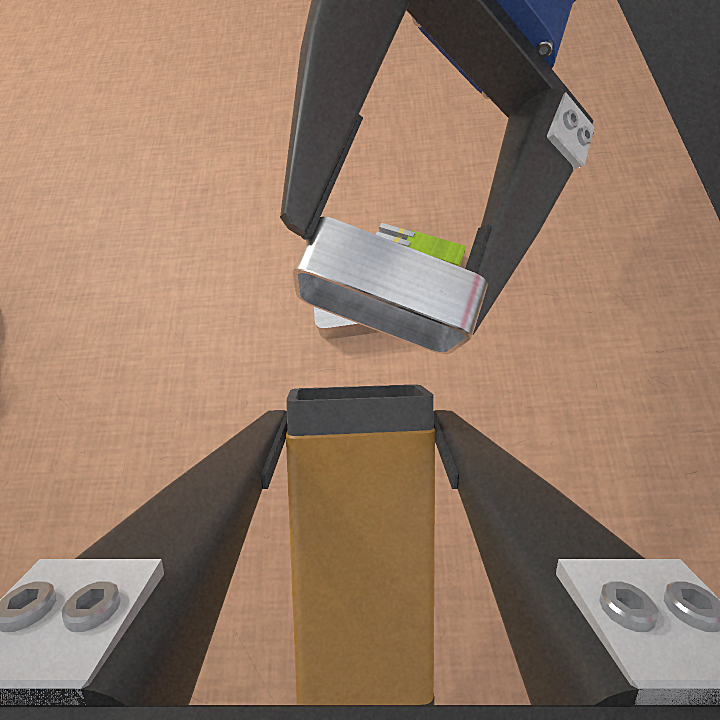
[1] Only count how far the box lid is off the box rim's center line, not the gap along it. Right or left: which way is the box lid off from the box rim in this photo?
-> It's off to the right.

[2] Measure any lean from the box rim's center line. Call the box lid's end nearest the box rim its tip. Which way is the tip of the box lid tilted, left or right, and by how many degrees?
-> Left, 20 degrees

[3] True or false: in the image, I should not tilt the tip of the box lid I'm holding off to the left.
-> True

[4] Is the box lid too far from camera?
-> No

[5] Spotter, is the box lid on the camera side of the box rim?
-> Yes

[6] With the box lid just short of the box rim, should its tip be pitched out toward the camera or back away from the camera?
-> Back away from the camera
